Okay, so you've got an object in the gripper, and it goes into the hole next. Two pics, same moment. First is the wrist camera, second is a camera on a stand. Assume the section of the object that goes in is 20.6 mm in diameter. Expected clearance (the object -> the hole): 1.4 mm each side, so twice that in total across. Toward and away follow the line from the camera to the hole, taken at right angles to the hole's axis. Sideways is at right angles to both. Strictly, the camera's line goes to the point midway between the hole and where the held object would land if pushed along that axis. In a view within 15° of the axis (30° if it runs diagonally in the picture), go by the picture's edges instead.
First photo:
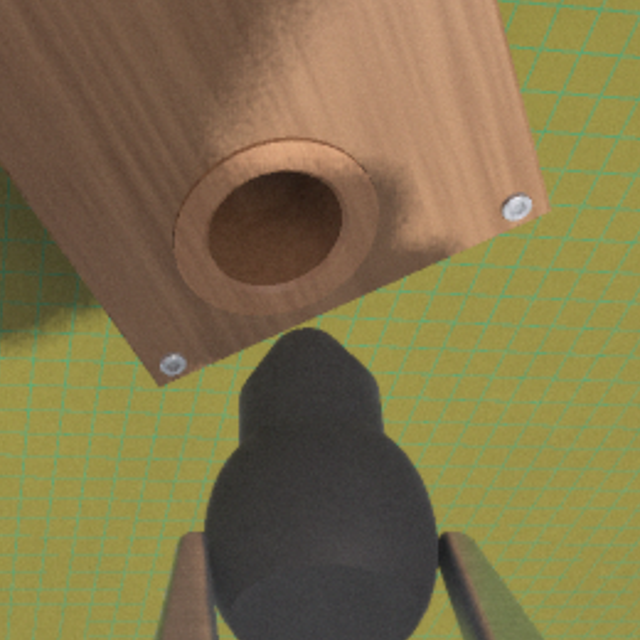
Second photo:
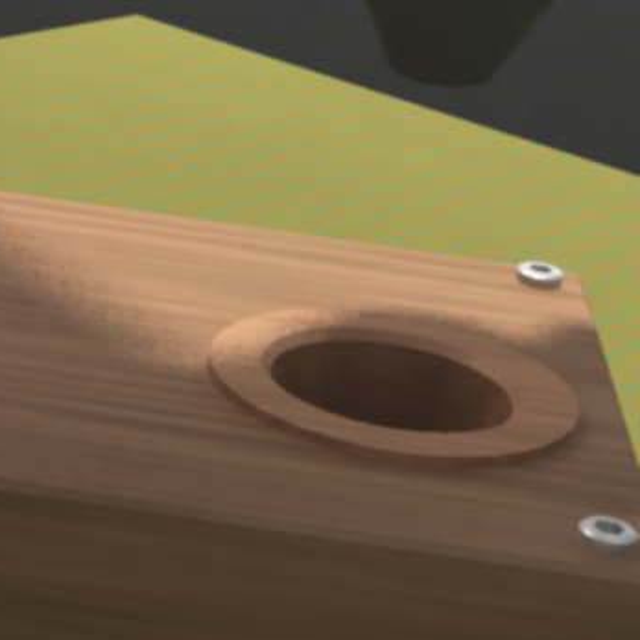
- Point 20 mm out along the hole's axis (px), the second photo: [430, 179]
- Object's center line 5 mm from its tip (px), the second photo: [449, 12]
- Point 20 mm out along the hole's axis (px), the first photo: [298, 308]
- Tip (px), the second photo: [441, 64]
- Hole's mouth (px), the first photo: [275, 234]
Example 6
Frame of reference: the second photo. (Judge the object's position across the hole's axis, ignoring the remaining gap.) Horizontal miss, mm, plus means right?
-1.0 mm
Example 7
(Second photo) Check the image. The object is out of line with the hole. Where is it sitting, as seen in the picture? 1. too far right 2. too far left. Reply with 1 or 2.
2
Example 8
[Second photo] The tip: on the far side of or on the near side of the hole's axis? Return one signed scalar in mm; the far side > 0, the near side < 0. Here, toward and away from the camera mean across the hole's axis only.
-1.0
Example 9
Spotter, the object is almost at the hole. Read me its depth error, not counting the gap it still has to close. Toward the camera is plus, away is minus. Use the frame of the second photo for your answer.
+1.0 mm
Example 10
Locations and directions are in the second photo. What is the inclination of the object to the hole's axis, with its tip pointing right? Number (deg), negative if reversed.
1
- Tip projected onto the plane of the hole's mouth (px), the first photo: [268, 232]
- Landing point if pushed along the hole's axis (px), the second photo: [382, 379]
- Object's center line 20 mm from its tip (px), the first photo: [311, 449]
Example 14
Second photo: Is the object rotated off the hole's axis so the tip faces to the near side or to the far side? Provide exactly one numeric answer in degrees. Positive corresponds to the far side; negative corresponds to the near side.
9
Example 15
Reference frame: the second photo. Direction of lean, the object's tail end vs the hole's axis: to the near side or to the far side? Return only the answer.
Near side
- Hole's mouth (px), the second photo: [393, 377]
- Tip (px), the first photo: [304, 352]
